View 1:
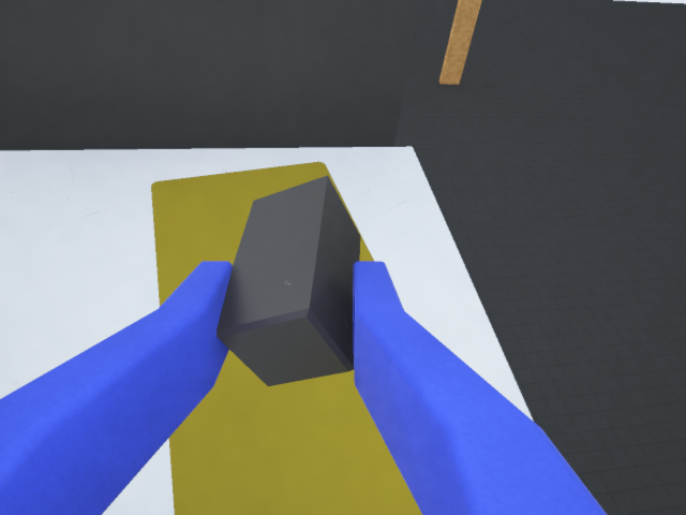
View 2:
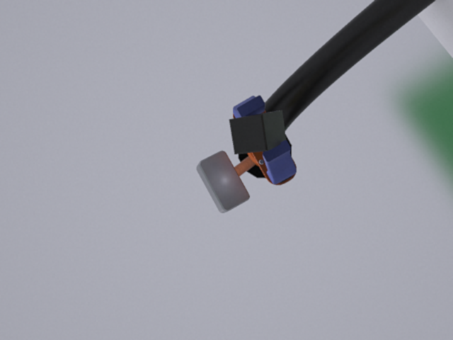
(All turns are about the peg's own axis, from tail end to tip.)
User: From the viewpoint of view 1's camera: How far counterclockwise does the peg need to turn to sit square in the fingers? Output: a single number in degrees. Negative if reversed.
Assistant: -24

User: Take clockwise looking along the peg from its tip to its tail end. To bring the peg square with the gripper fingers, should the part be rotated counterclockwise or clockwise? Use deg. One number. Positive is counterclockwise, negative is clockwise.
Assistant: 24

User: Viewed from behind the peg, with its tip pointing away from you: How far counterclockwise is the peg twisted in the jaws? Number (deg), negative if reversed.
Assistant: 24

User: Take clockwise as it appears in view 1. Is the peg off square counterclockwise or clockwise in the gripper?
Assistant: counterclockwise
